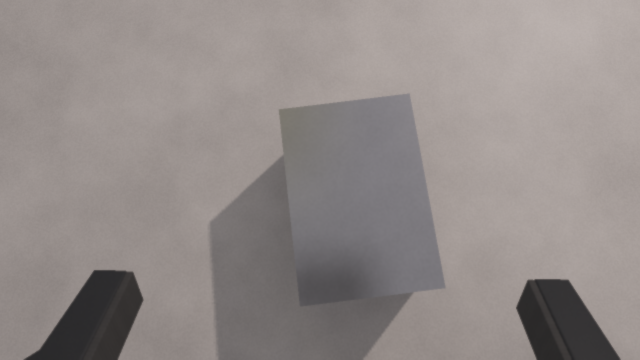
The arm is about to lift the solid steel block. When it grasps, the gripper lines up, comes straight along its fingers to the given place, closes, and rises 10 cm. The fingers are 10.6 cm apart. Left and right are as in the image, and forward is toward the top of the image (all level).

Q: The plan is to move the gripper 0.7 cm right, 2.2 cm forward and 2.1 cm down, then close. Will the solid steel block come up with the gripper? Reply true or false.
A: true

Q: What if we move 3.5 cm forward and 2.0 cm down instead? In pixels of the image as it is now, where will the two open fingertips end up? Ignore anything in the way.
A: (173, 179) and (484, 184)

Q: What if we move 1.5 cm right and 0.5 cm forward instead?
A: (193, 266) and (572, 274)

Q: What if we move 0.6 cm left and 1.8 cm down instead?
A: (145, 285) and (477, 292)
